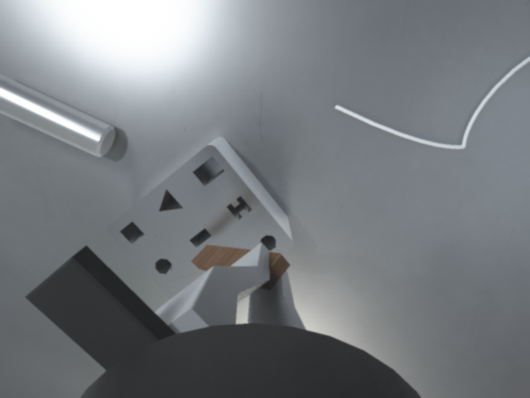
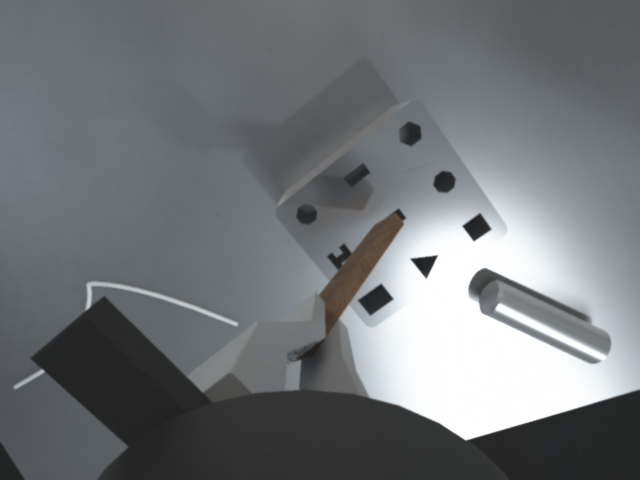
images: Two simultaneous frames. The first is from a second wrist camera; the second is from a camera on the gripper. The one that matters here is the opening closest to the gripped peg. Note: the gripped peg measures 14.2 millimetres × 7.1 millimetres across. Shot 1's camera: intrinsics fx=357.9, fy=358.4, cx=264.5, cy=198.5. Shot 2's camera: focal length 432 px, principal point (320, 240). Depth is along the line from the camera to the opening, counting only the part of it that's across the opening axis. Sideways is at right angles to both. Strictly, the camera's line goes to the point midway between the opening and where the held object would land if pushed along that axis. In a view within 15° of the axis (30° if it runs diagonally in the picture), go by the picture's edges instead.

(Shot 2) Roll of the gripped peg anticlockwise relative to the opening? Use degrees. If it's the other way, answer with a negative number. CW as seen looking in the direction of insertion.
+1
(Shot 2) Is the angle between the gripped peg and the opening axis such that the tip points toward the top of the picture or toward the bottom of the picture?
Up
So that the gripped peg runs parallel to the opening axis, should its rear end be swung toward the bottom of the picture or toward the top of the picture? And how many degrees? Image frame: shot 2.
17 degrees up
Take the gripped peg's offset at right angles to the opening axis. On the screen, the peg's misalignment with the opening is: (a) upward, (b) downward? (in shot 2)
(a) upward
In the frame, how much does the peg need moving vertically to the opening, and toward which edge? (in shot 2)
4 mm, toward the bottom edge
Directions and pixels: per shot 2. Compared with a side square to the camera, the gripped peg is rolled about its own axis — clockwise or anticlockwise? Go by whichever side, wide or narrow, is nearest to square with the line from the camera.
Clockwise
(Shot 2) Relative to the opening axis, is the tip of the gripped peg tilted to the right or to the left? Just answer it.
Right
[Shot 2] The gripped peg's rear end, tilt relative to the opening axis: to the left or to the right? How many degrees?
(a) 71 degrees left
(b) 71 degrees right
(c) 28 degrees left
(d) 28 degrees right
c
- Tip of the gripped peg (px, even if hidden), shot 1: (202, 256)
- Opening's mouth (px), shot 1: (200, 237)
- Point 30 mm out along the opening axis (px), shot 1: (192, 255)
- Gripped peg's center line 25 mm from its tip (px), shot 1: (216, 259)
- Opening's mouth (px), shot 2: (392, 221)
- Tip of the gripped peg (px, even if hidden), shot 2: (389, 223)
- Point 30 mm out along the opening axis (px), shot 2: (402, 234)
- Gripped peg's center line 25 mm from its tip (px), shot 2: (370, 249)
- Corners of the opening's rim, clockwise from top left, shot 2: (377, 223), (398, 208), (406, 218), (385, 233)
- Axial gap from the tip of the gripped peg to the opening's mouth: 0.023 m
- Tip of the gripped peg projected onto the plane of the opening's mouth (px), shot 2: (383, 214)
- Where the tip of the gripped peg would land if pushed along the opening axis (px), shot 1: (207, 243)
